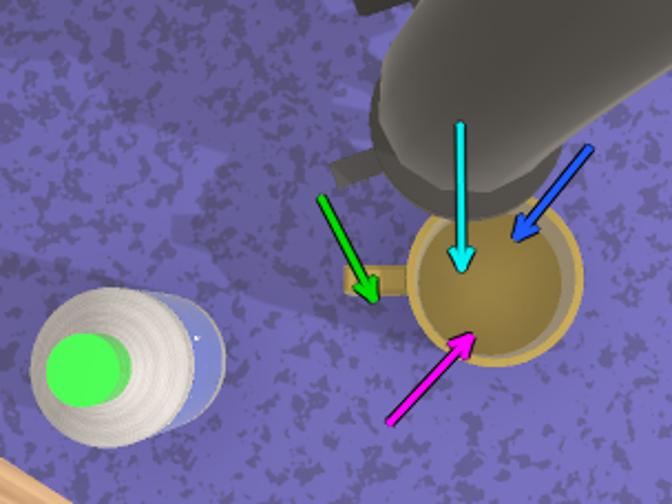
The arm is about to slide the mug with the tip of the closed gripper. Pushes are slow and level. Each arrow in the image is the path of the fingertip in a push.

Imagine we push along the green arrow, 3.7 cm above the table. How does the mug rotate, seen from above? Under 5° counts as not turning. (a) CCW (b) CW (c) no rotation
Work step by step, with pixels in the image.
The push goes from [321, 198] to [373, 298].
In the image, it goes mostly down.
The center of mass is at [478, 280].
The push's line passes left of the center of mass.
Pushing down, left of the center of mass, turns it counterclockwise.
Answer: a
